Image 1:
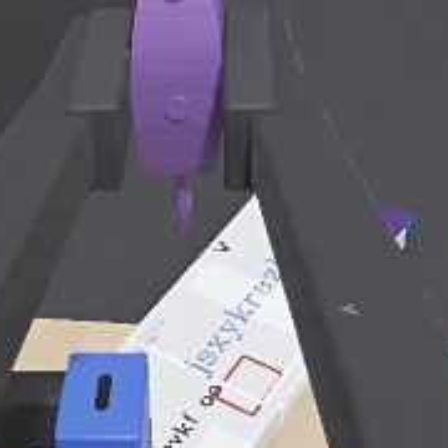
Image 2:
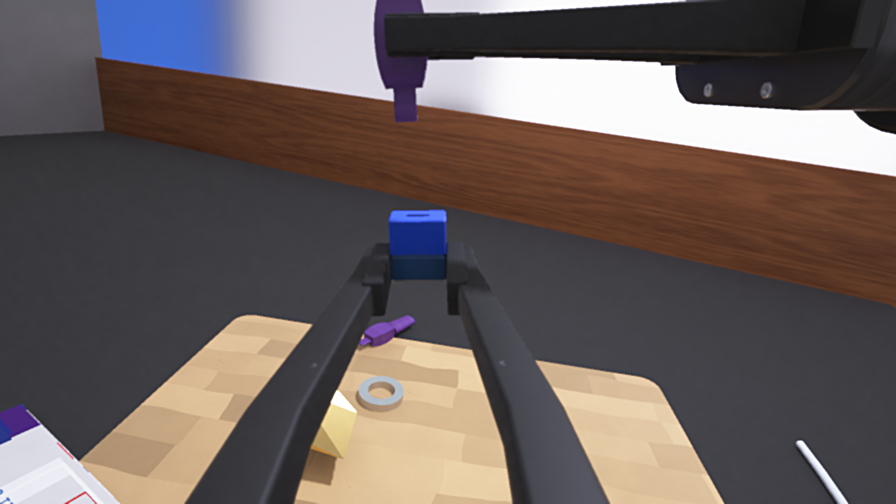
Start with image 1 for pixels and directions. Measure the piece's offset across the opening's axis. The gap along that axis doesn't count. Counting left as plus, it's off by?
-14.3 mm

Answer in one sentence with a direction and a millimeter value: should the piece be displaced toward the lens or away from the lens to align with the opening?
It should be displaced 2.6 mm toward the lens.
